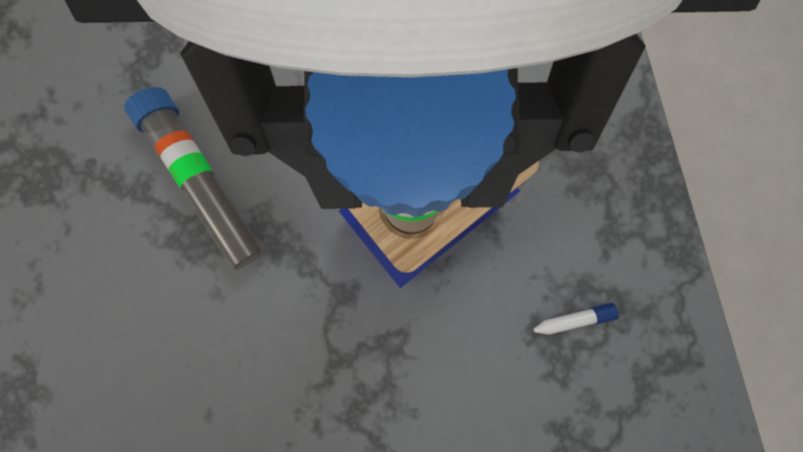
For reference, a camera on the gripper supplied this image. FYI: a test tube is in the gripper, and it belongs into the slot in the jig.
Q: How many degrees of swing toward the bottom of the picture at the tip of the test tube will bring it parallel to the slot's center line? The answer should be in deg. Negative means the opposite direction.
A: 0

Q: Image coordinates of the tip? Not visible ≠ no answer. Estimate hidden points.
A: (412, 204)

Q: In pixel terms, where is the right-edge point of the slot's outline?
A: (439, 206)

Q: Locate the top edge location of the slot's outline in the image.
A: (411, 178)

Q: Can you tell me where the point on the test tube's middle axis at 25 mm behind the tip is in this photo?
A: (411, 196)

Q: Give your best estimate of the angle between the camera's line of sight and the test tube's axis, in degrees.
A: 6

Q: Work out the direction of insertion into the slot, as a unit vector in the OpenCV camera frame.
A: [-0.01, 0.07, 1.00]

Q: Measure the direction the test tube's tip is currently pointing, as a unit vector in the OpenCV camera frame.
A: [0.02, 0.06, 1.00]

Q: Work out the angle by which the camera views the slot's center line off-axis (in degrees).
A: 7

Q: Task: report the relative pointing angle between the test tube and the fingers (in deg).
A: 40

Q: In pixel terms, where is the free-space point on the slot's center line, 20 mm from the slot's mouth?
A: (413, 200)

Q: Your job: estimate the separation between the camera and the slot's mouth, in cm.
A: 19.4 cm

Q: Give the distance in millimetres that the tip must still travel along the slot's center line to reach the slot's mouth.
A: Can't tell exactly from nearly end-on: about 1 to 21 mm. A look from the side would settle it.

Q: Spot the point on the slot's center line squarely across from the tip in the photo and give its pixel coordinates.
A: (412, 204)

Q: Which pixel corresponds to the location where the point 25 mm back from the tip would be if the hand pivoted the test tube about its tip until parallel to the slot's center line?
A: (414, 196)

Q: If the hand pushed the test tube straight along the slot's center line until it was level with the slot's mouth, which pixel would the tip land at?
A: (411, 206)
